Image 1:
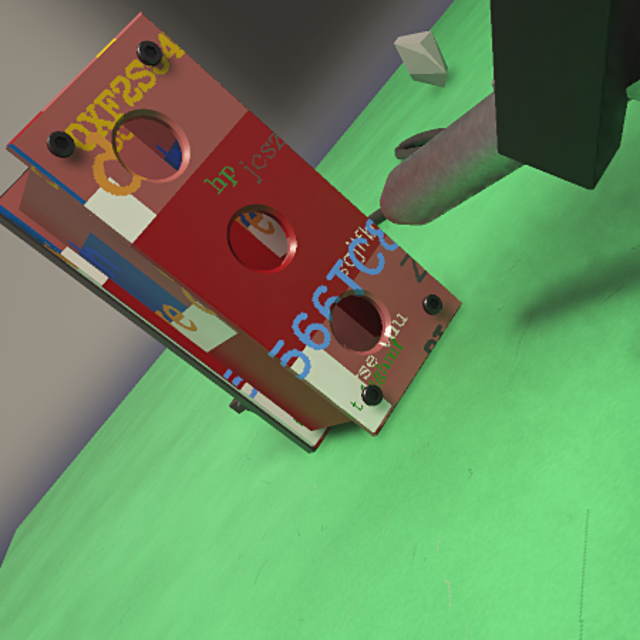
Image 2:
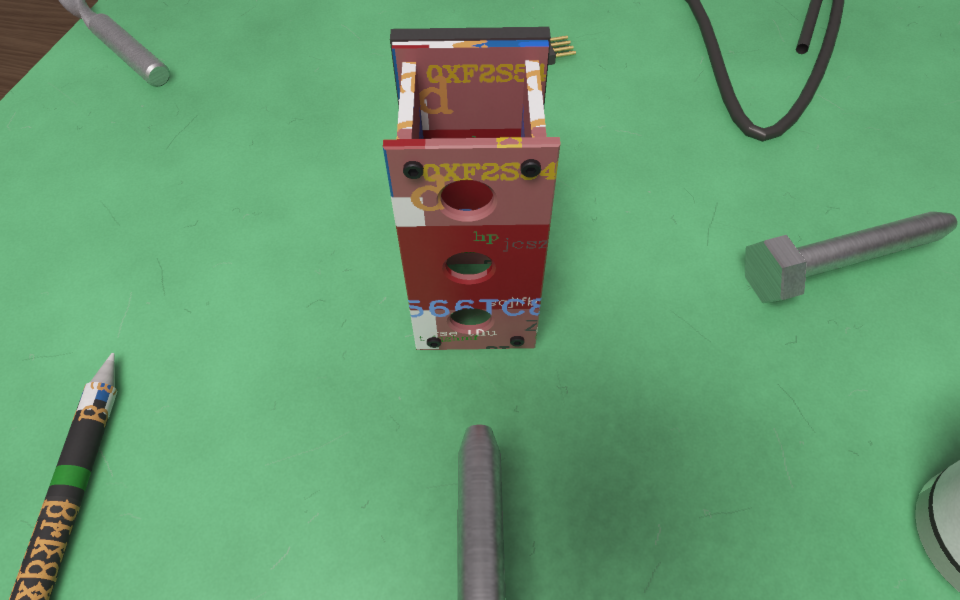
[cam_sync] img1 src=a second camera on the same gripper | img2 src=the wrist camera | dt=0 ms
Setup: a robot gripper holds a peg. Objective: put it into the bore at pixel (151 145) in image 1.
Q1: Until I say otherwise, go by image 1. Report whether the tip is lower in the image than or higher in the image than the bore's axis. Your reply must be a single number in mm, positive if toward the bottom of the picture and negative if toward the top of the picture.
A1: 16.8
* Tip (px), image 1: (397, 205)
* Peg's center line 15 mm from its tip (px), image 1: (445, 172)
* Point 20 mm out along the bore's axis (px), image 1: (179, 98)
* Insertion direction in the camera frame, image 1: [-0.54, 0.10, 0.84]
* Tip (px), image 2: (478, 429)
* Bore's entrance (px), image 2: (466, 201)
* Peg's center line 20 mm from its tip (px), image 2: (480, 521)
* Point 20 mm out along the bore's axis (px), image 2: (467, 277)
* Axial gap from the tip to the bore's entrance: 37.5 mm
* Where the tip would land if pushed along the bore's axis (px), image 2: (476, 291)
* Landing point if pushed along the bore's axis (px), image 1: (308, 266)

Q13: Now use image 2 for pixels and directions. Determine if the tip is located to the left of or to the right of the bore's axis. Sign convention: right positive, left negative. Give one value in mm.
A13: 2.0

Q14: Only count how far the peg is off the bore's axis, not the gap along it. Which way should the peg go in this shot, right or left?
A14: It should go left.
